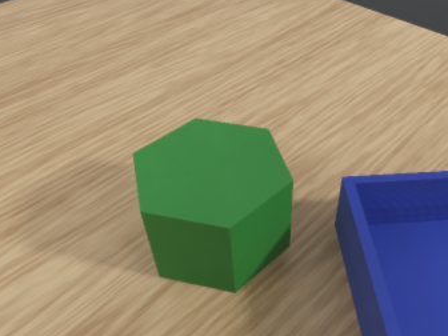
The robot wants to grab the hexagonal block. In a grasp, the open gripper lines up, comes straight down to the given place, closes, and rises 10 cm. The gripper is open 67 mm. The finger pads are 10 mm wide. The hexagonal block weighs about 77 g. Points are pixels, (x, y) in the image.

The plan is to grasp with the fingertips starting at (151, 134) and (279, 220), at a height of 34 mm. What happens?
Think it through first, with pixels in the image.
Way in: clear.
The fingers overlap it by 3 mm from their tips.
Width at the pads: 51 mm
Once gripped, the pads press on it head-on.
Weight: about 77 g
Center of mass: (214, 201), 1 mm horizontally from the middle of where it's gripped
The pads can hold that.
Answer: It's held firmly, and lifts cleanly.
